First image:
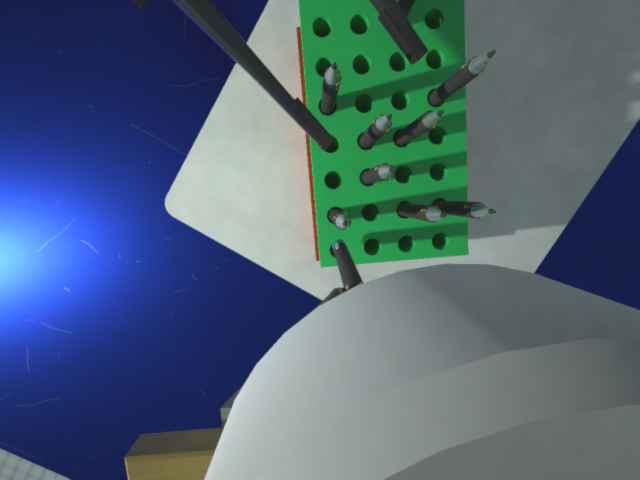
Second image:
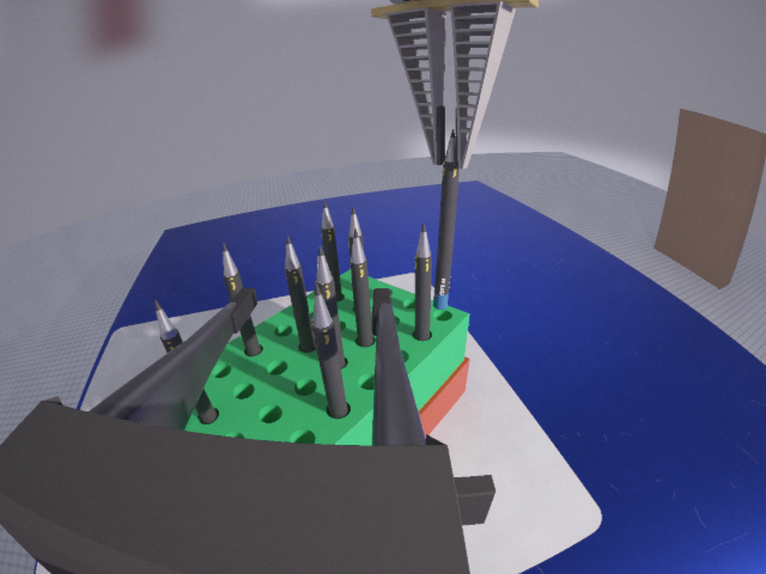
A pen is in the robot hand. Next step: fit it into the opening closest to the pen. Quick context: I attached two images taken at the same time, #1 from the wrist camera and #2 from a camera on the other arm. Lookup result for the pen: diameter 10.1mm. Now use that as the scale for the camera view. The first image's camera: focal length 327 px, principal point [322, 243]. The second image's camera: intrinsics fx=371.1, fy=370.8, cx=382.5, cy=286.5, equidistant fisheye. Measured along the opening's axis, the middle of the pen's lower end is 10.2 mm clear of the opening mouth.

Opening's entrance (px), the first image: [338, 249]
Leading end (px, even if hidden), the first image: [338, 245]
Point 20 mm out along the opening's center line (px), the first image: [340, 254]
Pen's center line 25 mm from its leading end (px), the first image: [342, 254]
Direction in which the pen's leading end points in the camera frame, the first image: [-0.04, -0.23, 0.97]
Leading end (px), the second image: [439, 307]
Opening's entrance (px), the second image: [442, 315]
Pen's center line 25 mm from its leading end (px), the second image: [442, 274]
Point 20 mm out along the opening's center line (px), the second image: [444, 292]
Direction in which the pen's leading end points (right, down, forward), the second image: [-0.01, 0.89, 0.45]
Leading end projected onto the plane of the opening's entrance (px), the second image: [439, 318]
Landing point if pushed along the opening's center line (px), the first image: [337, 243]
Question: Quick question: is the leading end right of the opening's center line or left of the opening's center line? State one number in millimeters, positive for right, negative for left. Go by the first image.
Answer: -0.4
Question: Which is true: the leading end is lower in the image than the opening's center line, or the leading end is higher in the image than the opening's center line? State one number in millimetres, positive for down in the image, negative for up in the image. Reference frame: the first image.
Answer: -5.1
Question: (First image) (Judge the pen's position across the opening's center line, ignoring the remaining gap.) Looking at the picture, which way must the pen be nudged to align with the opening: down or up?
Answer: Down
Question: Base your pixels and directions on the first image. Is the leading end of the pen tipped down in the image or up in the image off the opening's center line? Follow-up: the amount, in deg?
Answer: 5° up
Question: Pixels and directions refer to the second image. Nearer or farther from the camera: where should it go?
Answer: farther
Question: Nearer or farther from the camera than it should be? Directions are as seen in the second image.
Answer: nearer
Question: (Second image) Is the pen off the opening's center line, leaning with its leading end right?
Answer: No
